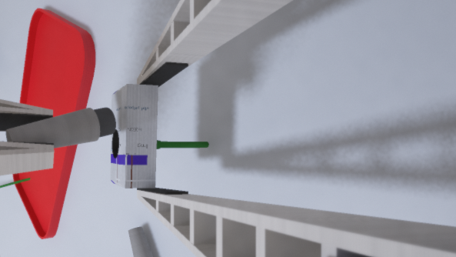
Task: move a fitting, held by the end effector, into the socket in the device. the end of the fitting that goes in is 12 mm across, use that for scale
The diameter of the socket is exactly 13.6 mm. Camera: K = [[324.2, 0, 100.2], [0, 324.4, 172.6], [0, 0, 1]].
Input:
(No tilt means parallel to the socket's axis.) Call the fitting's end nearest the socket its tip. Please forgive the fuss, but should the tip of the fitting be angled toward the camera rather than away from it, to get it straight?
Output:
Yes
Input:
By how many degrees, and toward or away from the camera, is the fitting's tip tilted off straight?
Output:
14 degrees, away from the camera.
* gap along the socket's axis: 5 mm
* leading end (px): (109, 120)
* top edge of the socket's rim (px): (115, 129)
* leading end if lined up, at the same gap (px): (104, 143)
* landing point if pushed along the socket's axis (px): (121, 121)
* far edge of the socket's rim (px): (111, 143)
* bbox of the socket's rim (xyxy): [111, 129, 119, 158]
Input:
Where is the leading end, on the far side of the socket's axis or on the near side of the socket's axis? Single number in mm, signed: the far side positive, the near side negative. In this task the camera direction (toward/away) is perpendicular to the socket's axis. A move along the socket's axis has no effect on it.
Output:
-9
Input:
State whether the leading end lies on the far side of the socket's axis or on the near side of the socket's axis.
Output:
near side
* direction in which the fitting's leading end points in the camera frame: [0.88, -0.25, 0.41]
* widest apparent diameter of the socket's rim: 29 px
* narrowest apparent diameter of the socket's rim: 7 px
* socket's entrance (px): (115, 143)
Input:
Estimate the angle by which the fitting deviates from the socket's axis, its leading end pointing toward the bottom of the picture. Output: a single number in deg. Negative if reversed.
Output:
-13
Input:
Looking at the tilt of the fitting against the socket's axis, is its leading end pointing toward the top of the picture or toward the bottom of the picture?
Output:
up
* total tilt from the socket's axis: 19°
